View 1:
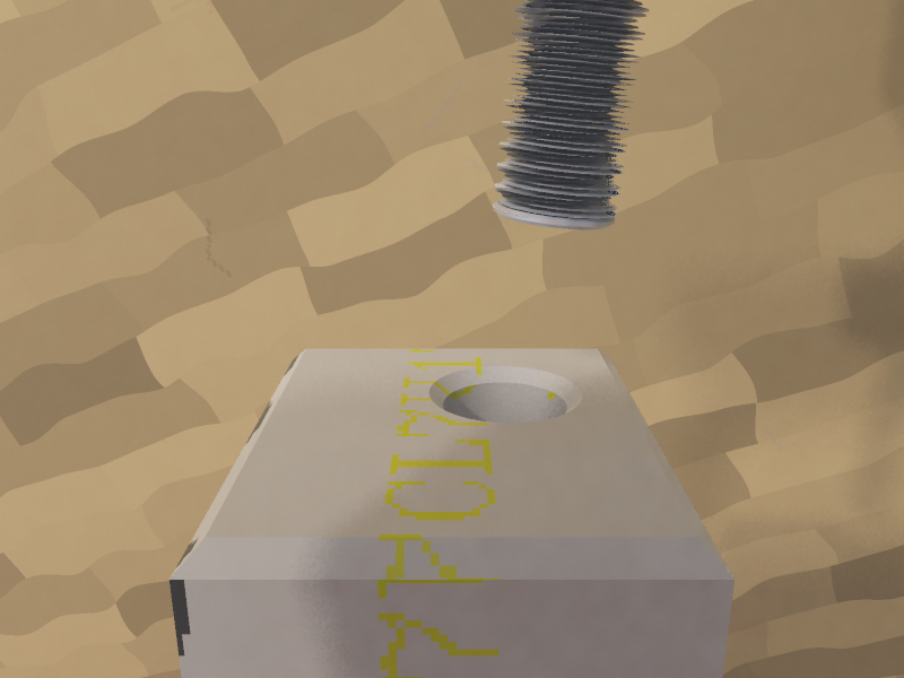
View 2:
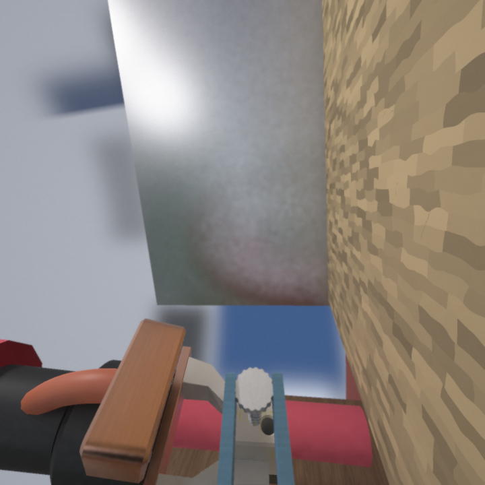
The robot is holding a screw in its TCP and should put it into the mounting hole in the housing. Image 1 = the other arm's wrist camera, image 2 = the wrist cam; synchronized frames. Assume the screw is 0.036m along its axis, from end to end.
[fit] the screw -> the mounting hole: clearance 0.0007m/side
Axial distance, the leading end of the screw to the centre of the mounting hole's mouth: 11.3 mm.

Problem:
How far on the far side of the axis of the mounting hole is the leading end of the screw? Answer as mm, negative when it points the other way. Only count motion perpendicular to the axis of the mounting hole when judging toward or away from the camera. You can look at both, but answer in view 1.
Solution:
-6.0
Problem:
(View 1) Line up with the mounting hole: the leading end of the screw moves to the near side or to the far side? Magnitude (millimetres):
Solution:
far side, 6.0 mm
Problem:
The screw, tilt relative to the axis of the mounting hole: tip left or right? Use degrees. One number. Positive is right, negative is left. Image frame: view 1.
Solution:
-5
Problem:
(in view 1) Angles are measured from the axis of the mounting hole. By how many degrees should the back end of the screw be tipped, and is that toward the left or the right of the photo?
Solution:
5°, toward the left.
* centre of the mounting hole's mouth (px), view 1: (505, 391)
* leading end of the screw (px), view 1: (552, 217)
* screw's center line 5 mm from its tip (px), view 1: (567, 108)
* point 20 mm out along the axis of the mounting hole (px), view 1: (512, 29)
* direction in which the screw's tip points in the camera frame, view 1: [-0.09, 0.95, 0.31]
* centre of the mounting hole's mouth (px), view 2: (268, 425)
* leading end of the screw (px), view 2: (255, 418)
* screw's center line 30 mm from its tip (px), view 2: (254, 394)
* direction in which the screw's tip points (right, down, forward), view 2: [0.04, 0.77, 0.64]
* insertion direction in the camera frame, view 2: [0.03, 0.82, 0.56]
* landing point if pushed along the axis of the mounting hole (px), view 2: (255, 428)
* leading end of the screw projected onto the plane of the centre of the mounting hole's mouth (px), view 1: (544, 436)
